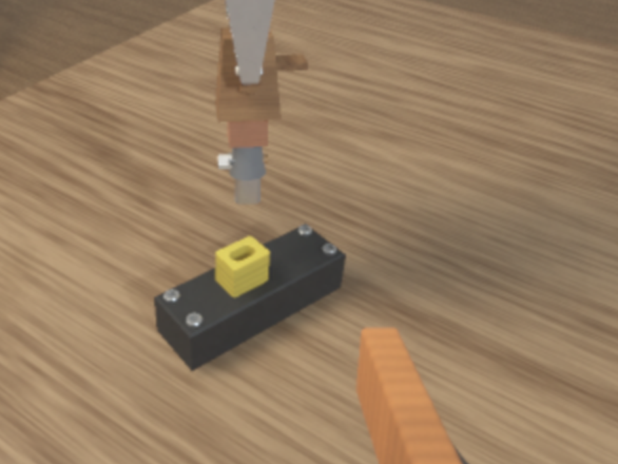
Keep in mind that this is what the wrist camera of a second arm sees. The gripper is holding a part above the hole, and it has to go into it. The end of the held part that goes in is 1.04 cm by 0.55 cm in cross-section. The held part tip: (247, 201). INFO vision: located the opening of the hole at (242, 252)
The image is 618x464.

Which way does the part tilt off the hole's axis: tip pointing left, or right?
right

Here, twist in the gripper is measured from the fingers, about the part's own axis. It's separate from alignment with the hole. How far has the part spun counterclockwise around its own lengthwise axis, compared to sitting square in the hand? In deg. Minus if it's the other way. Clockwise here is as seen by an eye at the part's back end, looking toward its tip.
0.0
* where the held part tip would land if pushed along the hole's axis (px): (246, 237)

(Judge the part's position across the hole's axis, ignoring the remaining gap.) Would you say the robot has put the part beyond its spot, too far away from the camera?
Yes

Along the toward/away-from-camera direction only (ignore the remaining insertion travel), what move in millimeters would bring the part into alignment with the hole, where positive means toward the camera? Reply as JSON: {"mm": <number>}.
{"mm": 9.9}
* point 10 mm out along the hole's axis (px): (243, 234)
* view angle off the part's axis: 61.0°

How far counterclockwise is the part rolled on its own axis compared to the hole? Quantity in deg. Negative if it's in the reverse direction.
-32.6

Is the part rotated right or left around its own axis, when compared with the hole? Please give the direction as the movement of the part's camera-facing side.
left
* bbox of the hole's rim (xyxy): [229, 244, 255, 260]

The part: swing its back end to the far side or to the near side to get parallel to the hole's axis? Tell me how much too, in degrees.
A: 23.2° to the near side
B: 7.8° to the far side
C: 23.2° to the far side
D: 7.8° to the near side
D

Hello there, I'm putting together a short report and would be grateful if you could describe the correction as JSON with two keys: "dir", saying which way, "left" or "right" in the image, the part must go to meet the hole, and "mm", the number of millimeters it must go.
{"dir": "left", "mm": 1.3}

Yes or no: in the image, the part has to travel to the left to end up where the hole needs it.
Yes
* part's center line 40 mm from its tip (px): (247, 107)
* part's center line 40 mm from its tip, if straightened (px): (250, 113)
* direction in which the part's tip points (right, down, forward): [0.02, 0.85, 0.53]
